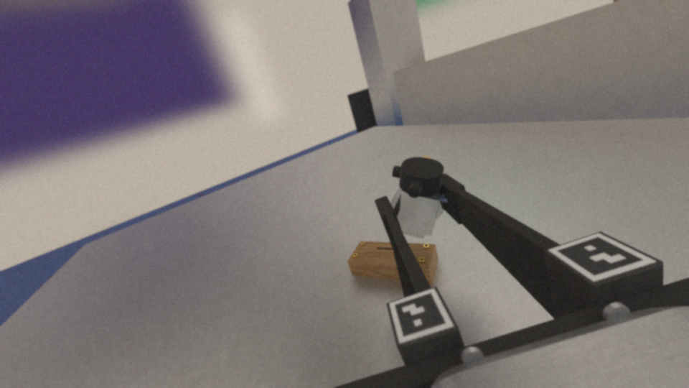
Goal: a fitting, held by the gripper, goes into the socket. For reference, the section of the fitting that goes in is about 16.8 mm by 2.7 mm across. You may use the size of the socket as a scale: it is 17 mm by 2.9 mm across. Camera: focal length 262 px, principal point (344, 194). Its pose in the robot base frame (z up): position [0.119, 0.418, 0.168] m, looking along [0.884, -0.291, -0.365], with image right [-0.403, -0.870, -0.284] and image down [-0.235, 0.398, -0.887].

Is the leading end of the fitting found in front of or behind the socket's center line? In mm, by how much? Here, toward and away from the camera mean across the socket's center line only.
8.9 mm in front
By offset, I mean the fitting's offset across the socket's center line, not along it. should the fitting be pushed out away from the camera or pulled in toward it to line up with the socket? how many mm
pushed out away from the camera, 8.9 mm
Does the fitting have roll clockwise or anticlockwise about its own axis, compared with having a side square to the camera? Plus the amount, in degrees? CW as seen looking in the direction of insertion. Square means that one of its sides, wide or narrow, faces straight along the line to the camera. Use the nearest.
8.4° clockwise
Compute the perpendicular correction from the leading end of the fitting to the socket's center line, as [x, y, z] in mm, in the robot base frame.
[18.4, 15.7, 0.0]
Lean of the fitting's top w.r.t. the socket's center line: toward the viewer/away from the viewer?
toward
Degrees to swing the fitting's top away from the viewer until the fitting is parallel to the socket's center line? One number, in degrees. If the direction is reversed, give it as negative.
15.9
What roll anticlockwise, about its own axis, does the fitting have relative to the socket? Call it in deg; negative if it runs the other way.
-0.8
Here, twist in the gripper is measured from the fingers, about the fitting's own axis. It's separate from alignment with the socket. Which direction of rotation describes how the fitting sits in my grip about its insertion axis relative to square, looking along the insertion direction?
Clockwise
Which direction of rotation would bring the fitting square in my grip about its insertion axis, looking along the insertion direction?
Counterclockwise
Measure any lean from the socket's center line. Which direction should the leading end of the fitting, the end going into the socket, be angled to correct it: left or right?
right
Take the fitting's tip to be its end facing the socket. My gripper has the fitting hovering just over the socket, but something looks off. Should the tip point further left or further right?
Further right.
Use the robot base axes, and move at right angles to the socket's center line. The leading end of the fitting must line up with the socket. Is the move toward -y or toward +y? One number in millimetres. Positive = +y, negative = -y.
15.7
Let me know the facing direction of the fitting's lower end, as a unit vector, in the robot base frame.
[0.34, 0.07, -0.94]
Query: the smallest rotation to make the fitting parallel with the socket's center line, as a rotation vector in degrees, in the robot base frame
[-4, 20, 0]
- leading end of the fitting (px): (413, 235)
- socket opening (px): (386, 248)
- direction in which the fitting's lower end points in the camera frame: [0.07, 0.78, 0.62]
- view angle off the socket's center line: 54.9°
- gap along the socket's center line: 12.9 mm
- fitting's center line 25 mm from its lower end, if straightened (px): (406, 206)
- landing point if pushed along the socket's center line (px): (416, 249)
